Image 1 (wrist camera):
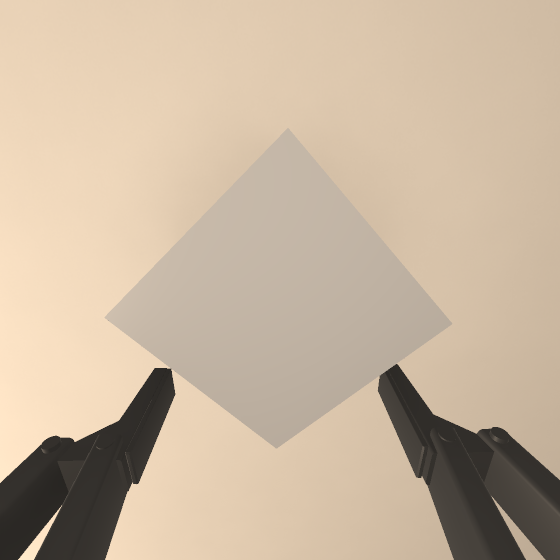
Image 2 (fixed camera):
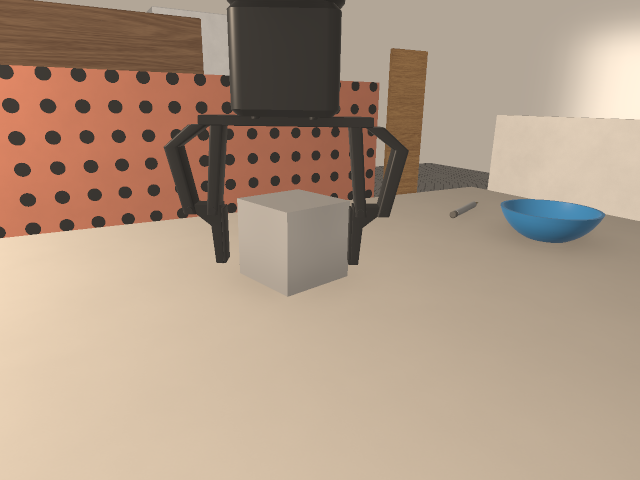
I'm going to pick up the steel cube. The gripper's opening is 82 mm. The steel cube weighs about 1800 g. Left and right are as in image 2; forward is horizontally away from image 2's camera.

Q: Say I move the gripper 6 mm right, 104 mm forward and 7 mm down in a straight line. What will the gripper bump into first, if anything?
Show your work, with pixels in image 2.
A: Path of the gripper's tip: (287, 261) to (301, 230)
Height above the table: 28 mm to 21 mm
After 37 mm, a finger hits the steel cube at (348, 200).
Answer: The steel cube
